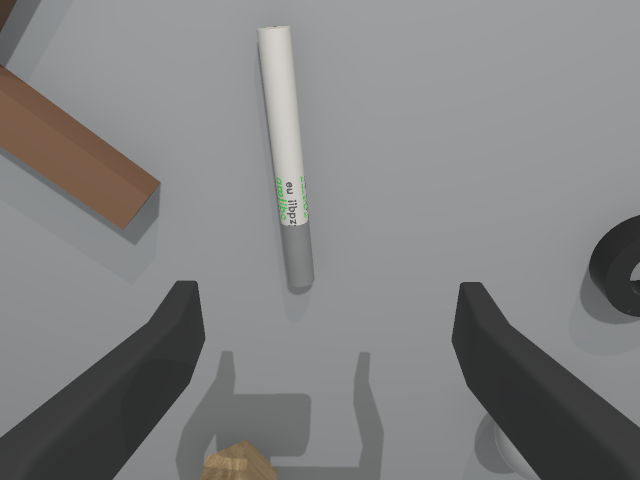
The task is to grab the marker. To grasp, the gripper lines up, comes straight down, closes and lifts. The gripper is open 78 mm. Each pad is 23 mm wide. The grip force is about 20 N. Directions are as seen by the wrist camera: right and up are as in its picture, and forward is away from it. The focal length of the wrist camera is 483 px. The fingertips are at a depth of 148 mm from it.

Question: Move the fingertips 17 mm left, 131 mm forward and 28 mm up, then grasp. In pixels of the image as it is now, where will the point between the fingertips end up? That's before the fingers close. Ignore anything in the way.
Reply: (295, 230)

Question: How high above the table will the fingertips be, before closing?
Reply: 5 mm

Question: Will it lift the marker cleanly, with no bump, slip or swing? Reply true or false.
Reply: true

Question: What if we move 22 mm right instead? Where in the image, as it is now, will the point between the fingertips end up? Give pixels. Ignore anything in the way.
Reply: (399, 312)
